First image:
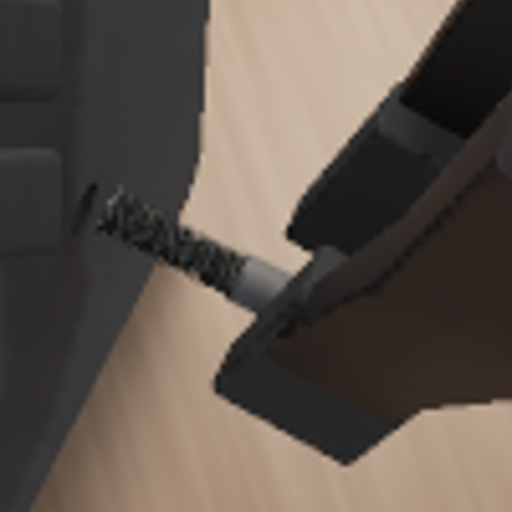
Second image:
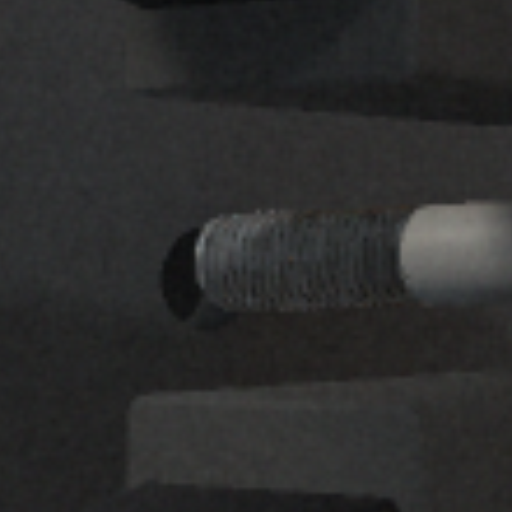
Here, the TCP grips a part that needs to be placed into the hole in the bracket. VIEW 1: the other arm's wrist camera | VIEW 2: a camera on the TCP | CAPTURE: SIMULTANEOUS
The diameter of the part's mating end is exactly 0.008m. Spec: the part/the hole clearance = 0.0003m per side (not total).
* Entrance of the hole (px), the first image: (84, 209)

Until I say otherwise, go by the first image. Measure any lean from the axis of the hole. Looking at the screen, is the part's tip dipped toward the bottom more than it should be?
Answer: No
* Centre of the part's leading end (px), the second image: (226, 262)
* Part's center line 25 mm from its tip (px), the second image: (464, 254)

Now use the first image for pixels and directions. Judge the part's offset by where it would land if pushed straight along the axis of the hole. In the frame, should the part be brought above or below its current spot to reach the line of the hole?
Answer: Below

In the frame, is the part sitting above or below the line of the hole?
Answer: Above
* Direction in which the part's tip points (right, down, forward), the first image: [-0.89, -0.45, 0.08]
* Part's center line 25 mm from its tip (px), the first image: (257, 286)
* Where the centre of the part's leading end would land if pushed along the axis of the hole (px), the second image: (207, 262)
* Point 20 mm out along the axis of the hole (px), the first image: (208, 258)
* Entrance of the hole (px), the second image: (206, 279)
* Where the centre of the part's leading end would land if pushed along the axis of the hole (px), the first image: (88, 202)
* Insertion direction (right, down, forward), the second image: [-0.65, 0.00, 0.76]

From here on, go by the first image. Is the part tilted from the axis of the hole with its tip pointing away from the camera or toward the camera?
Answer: Toward
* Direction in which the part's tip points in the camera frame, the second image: [-0.82, 0.02, 0.57]
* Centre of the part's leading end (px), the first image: (106, 209)
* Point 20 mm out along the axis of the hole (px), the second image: (343, 279)
